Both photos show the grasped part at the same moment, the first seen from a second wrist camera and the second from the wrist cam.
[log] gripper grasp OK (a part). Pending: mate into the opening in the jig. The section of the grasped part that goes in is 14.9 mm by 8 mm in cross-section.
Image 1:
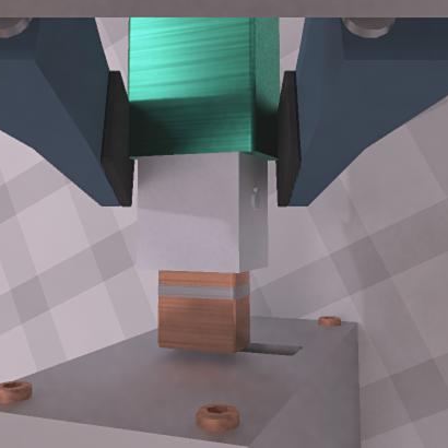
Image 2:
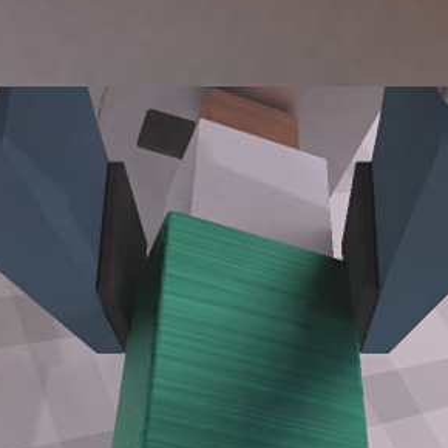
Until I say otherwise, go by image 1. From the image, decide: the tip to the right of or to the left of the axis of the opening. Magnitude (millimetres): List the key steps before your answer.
Tip at (204, 346), opening at (258, 348)
Gap along the axis ≈ 1.3 mm
Pushed straight in, it lands at (204, 354)
Its miss has a component of 54.4 px to the left
Scale that way ≈ 5.51 px/mm
Offset = 54.4 / 5.51 = 9.9 mm
=> left, 9.9 mm
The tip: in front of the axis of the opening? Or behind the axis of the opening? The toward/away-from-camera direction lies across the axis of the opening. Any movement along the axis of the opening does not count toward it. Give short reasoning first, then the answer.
Image 1: tip at (204, 346), opening at (258, 348)
Image 2: tip at (246, 120), opening at (186, 140)
Let g be the gap along the axis, d the offset away from image 1's camera, and s the offset to the right in image 1
s ≈ -9.9 mm
In image 1 it looks 0.2 mm out along the axis: 0.98 g + 0.2 d + 0.01 s = 0.2
In image 2 it looks -4.3 mm out along the axis: 0.62 g + 0.78 d + 0.11 s = -4.3
Solving: g = 1.4 mm, d = -5.2 mm
=> in front
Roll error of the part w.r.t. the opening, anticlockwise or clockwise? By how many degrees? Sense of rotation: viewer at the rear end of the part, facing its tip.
clockwise, 2°
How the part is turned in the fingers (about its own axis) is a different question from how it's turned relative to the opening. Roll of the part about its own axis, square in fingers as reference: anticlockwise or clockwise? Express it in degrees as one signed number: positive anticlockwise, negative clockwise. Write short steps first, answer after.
Across its tip, its midline runs from (168, 343) to (241, 349)
Square in the fingers, that would run from (164, 346) to (243, 346)
So it's rolled about 22° clockwise
=> -22
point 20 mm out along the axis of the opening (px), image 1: (257, 239)
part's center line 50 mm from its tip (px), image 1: (205, 71)
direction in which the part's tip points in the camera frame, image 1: [0.00, 0.99, -0.12]
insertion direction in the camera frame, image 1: [0.00, 0.99, -0.12]
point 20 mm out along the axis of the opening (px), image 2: (177, 225)
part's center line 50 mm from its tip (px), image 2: (239, 379)
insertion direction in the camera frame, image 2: [0.00, -0.74, 0.68]
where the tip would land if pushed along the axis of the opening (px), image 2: (246, 115)
